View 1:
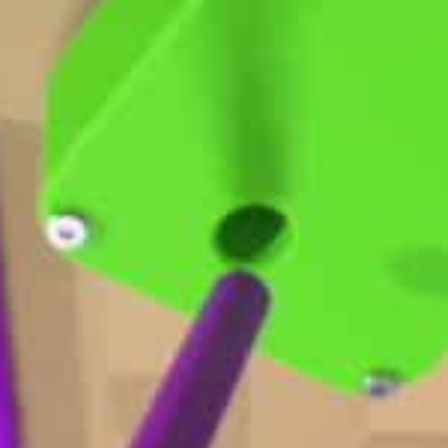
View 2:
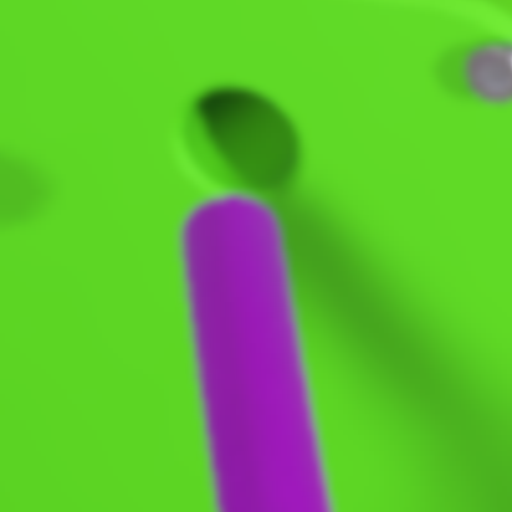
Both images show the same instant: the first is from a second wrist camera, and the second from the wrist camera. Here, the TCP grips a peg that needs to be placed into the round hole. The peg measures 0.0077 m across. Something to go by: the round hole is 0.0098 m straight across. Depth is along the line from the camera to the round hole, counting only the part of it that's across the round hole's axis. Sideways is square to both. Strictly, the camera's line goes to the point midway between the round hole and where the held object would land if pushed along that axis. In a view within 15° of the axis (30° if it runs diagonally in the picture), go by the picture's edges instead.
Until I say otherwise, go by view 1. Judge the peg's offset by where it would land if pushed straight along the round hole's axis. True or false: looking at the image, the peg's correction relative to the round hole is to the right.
True

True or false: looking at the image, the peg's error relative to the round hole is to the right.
False

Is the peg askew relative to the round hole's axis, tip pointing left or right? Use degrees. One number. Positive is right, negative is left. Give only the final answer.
15.2

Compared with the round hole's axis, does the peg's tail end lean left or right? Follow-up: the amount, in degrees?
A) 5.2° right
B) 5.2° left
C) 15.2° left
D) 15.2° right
C

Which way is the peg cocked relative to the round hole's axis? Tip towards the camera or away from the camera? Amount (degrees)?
14.5° away

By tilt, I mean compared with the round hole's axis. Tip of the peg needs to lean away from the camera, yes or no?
No

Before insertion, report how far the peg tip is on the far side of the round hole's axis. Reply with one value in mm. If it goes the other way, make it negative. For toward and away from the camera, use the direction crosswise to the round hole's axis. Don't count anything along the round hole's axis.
-1.8

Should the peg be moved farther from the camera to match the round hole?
Yes
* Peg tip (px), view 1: (240, 297)
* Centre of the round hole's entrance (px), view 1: (255, 238)
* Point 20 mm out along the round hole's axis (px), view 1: (268, 345)
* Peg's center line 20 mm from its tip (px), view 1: (200, 382)
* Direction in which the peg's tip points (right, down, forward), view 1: [0.25, -0.53, 0.81]
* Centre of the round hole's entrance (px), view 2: (237, 146)
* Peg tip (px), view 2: (230, 237)
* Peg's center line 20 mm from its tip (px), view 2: (255, 400)
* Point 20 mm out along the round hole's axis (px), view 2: (165, 285)
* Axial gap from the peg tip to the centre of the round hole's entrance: 13.1 mm
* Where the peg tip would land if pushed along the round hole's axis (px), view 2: (274, 147)
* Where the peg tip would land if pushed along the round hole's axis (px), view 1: (233, 230)
